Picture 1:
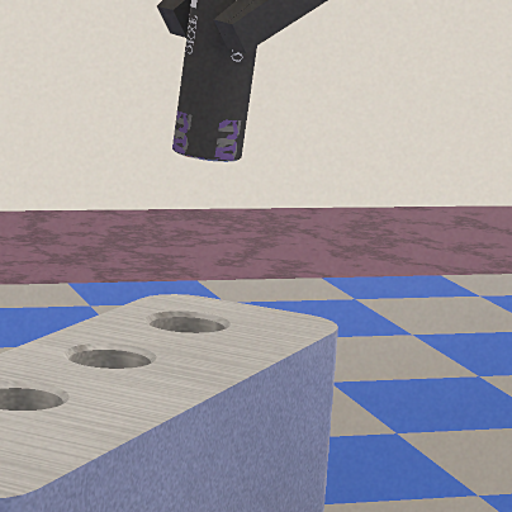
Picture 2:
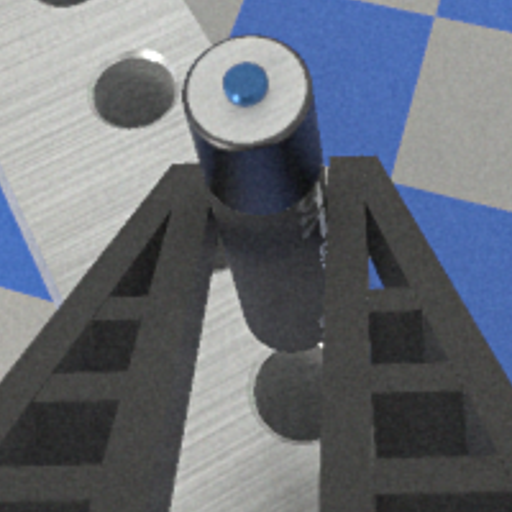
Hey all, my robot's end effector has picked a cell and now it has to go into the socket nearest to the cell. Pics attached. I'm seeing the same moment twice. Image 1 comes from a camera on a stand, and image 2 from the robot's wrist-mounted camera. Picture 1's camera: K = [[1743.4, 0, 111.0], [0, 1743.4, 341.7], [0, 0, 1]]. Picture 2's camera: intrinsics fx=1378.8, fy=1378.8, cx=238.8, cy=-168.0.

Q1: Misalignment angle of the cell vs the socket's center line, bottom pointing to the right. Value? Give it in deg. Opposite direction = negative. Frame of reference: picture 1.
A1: -5
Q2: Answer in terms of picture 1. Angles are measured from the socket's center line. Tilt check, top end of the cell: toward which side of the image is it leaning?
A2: Right
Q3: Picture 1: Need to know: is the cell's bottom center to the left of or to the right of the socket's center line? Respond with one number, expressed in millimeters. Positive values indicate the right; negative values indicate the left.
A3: +1.5
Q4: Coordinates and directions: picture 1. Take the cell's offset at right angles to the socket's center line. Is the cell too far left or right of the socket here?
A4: right
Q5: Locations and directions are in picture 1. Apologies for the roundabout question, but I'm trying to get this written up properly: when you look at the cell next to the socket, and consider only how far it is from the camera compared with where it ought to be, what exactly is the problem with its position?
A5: It's too far from the camera
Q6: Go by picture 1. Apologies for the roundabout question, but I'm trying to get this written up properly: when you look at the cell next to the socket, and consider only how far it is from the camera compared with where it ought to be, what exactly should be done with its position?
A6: Move it closer to the camera
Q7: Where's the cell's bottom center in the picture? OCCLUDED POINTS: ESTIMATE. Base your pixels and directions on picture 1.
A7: (206, 155)
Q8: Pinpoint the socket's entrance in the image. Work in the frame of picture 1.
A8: (187, 321)
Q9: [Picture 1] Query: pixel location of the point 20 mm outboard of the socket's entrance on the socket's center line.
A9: (194, 193)
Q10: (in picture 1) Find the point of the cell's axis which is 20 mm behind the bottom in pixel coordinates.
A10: (224, 21)
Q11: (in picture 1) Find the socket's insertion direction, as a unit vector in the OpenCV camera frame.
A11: [-0.04, 0.96, 0.26]
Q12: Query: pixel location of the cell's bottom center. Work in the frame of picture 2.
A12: (292, 303)
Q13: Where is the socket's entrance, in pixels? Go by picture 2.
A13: (302, 388)
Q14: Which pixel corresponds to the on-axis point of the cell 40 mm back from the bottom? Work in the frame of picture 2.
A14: (251, 113)
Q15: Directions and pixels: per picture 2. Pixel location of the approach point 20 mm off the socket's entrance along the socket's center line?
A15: (296, 312)
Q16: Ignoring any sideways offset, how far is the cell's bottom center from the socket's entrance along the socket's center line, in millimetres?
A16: 25.7 mm
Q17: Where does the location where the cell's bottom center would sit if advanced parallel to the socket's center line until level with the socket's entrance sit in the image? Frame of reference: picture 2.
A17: (301, 402)
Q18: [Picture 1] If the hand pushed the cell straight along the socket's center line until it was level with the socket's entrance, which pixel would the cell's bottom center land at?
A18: (197, 321)
